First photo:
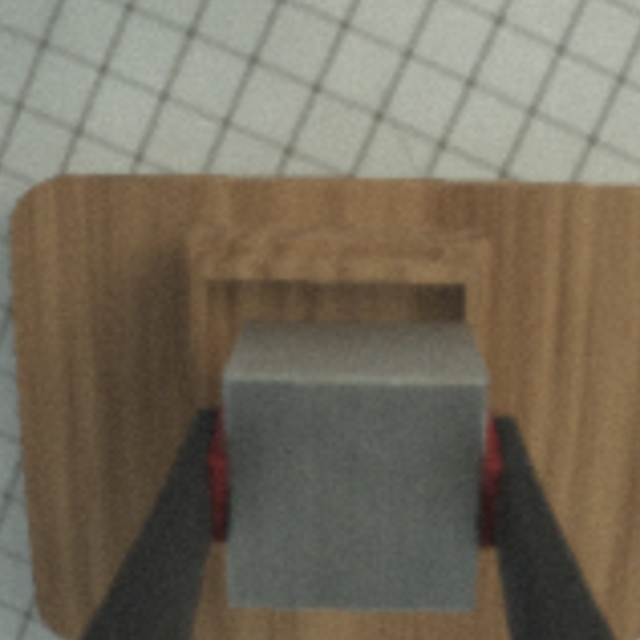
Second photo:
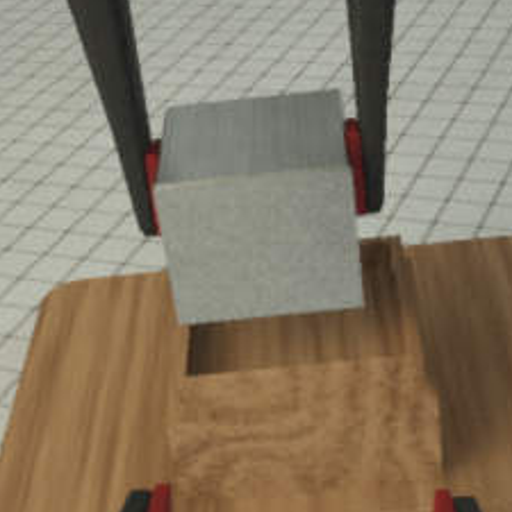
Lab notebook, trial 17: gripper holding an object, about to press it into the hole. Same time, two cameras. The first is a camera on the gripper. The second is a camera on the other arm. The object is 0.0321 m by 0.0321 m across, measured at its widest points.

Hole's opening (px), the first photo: [333, 405]
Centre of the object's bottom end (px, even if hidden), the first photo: [355, 425]
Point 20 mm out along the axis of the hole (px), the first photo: [330, 452]
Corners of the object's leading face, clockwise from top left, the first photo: [250, 321], [465, 326], [455, 521], [252, 517]
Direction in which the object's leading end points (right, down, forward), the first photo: [0.01, -0.22, 0.98]
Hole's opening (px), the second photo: [294, 304]
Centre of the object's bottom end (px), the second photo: [271, 270]
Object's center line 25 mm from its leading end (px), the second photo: [254, 147]
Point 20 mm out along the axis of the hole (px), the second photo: [282, 211]
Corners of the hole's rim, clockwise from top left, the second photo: [195, 261], [389, 241], [408, 354], [184, 376]
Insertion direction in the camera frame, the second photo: [0.11, 0.81, 0.57]
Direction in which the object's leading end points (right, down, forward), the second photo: [0.10, 0.81, 0.57]
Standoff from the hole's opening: 7.7 mm
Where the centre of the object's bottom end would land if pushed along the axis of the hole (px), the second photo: [276, 305]
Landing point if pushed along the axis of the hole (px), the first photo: [355, 408]
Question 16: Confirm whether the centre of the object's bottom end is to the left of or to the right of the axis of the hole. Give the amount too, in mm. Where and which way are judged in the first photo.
Right, 3.4 mm
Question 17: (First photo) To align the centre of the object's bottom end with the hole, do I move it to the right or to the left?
Left
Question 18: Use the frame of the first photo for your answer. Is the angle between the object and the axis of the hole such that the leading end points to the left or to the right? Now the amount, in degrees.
0°
